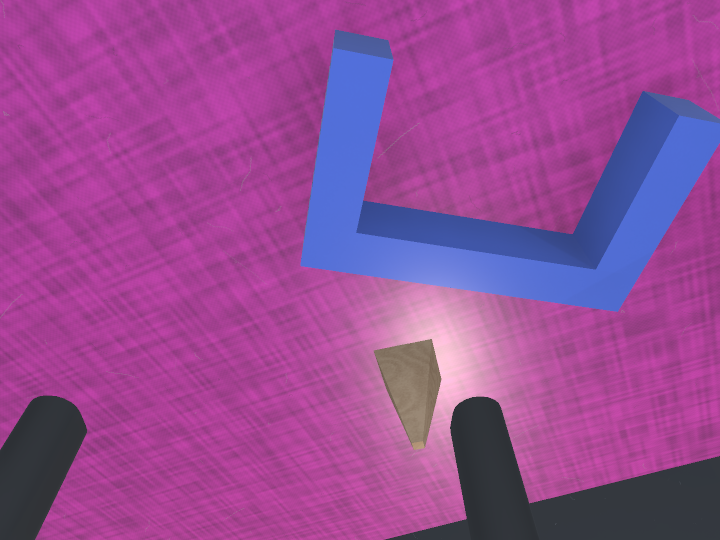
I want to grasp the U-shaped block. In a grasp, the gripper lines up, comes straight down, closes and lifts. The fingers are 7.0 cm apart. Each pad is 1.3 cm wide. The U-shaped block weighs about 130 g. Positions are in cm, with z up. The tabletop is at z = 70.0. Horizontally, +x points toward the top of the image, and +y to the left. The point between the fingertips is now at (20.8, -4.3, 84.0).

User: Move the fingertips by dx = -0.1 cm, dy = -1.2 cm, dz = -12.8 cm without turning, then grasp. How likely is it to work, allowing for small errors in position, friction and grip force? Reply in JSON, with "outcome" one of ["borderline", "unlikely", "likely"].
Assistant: {"outcome": "likely"}
